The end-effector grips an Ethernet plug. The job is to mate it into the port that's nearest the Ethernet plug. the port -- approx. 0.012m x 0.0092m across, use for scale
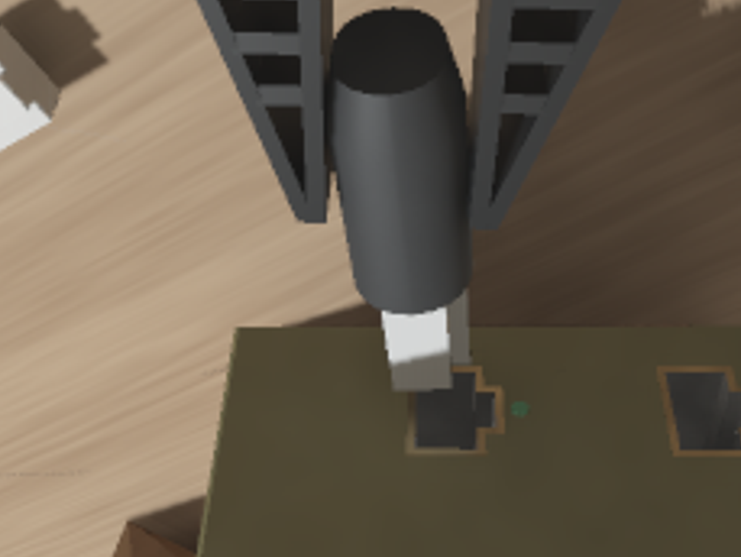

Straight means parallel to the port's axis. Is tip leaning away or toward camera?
away
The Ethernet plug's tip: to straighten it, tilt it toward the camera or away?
Toward, by 9°.
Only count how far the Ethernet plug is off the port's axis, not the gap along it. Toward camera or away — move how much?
6.5 mm toward the camera.
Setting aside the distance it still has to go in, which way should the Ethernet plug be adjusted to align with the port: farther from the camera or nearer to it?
Nearer
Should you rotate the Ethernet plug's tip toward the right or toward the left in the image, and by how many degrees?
Toward the left, 4°
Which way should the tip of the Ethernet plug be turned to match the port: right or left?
Left
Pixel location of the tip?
(422, 350)
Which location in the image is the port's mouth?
(445, 409)
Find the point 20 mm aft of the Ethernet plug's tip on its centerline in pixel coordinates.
(409, 231)
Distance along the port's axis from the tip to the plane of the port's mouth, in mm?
3.2 mm
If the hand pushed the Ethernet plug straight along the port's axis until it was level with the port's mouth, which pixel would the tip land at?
(423, 369)
